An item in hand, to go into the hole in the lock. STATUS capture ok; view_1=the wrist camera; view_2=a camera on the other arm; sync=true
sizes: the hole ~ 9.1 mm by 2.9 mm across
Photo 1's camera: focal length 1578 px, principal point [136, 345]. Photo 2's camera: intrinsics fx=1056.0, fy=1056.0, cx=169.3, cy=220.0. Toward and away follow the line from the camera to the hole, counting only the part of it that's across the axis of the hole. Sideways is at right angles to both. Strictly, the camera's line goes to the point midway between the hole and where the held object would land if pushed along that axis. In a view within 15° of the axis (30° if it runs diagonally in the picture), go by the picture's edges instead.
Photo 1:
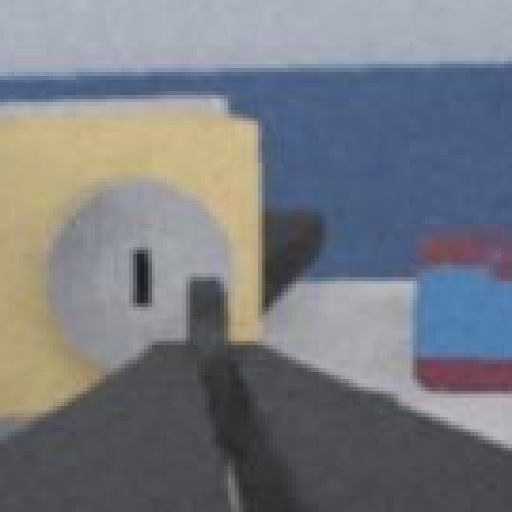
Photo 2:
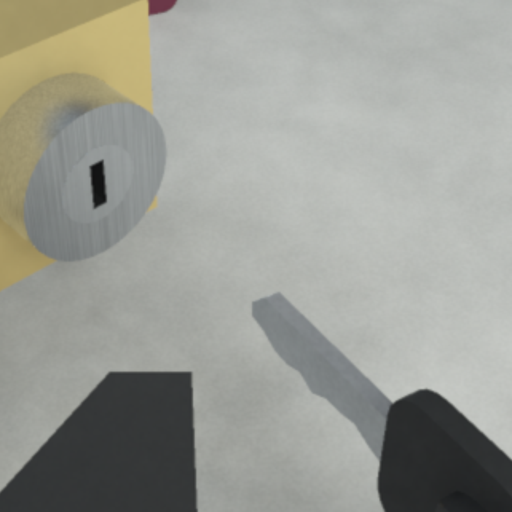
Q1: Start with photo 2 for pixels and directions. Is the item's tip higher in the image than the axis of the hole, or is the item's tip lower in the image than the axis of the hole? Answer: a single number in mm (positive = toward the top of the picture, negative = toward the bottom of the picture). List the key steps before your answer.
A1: Tip at [259, 305], hole at [98, 184]
Gap along the axis ≈ 38.7 mm
Pushed straight in, it lands at [98, 184]
Its miss has a component of 0.2 px toward the bottom of the picture
Scale that way ≈ 6.01 px/mm
Offset = 0.2 / 6.01 = 0.0 mm
Final answer: 0.0
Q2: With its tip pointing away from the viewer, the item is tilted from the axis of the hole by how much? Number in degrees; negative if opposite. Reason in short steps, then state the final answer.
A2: If it were straight, the item would be seen about 59° from end-on
It's seen about 53° from end-on
Its back end leans 59 - 53 = 6° toward the viewer, so its tip points away from the viewer
Final answer: 6
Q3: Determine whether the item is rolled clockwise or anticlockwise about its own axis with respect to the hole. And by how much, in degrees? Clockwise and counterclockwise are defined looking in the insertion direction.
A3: clockwise, 2 degrees
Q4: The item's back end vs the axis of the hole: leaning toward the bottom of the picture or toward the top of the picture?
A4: down
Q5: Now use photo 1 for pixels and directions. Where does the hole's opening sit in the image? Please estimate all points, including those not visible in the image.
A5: [141, 278]
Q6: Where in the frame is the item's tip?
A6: [192, 326]
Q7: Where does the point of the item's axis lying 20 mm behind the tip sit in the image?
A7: [197, 356]
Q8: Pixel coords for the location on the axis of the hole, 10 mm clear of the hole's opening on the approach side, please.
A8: [153, 289]
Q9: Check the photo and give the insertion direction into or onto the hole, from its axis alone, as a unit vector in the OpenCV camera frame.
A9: [-0.17, -0.20, 0.96]
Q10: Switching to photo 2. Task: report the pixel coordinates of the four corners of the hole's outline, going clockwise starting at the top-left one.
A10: [89, 165], [103, 159], [106, 202], [93, 209]
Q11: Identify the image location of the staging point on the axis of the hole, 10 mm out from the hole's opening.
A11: [135, 212]
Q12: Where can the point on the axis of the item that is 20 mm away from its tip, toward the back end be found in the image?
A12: [344, 392]
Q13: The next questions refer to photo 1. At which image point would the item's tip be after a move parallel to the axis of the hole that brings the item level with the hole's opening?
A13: [141, 278]
